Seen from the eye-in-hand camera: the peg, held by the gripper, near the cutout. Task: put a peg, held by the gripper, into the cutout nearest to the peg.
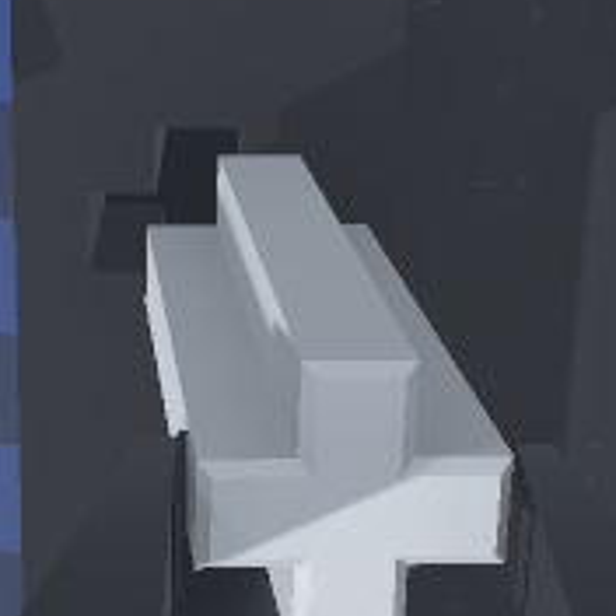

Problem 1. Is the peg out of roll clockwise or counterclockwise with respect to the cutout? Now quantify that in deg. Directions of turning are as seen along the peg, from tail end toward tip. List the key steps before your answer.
Across its tip, its midline runs from [155, 262] to [353, 261]
Matched to the cutout, that would run from [155, 262] to [353, 261]
So it's rolled about 0°
Answer: 0°
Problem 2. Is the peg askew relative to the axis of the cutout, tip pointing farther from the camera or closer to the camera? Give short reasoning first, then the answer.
Tip at [255, 261]
50 mm back along its center line: [307, 394]
If it were straight, that would be at [257, 411]
The difference has a component of 17.5 px closer to the camera
At about 9.63 px/mm, that's 17.5 / 9.63 = 1.8 mm
Its tail end leans asin(1.8 / 50) = 2° that way, so its tip points farther from the camera
Answer: Farther
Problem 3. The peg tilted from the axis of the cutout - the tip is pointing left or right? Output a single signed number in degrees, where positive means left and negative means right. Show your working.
Tip at [255, 261]
50 mm back along its center line: [307, 394]
If it were straight, that would be at [257, 411]
The difference has a component of 48.9 px right
At about 10.28 px/mm, that's 48.9 / 10.28 = 4.8 mm
Its tail end leans asin(4.8 / 50) = 6° that way, so its tip points left
Answer: +6
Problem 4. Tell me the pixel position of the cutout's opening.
[196, 235]
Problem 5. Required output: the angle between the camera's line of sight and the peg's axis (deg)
16°
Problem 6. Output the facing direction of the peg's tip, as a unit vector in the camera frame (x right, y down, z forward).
[-0.08, -0.37, 0.93]
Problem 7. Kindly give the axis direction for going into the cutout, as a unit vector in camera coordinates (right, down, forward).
[0.01, -0.40, 0.92]
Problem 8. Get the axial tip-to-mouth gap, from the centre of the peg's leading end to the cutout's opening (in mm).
7.5 mm
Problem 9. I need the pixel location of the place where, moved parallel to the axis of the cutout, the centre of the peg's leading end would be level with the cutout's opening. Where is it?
[254, 244]
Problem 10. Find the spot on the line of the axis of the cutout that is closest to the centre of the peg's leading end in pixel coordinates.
[194, 252]
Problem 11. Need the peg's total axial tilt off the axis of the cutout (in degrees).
6°
